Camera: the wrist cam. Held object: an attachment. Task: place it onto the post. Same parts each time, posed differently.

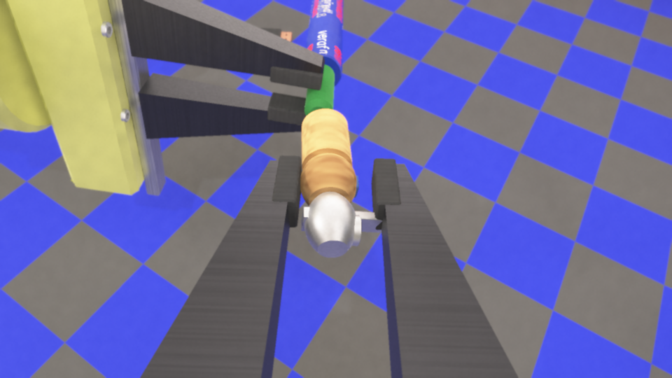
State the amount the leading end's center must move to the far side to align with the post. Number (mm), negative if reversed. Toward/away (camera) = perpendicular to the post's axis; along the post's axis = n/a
+2.9

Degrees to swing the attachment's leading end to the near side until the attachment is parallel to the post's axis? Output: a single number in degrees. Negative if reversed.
-3
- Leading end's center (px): (324, 126)
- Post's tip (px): (318, 114)
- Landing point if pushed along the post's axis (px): (325, 108)

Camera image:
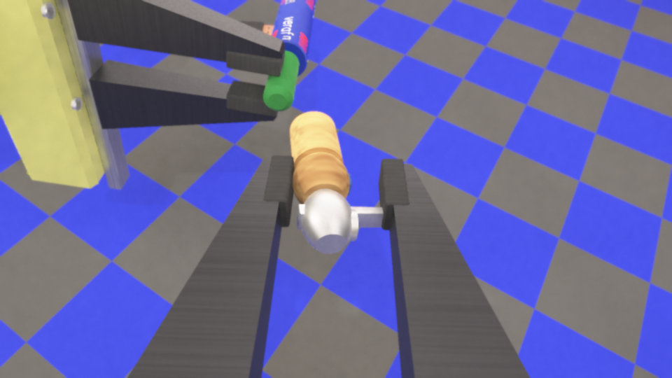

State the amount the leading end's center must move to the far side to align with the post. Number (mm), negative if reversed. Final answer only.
-3.6

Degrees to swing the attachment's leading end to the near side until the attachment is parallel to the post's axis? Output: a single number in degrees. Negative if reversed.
+3
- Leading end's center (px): (312, 130)
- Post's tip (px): (277, 101)
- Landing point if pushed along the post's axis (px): (313, 116)
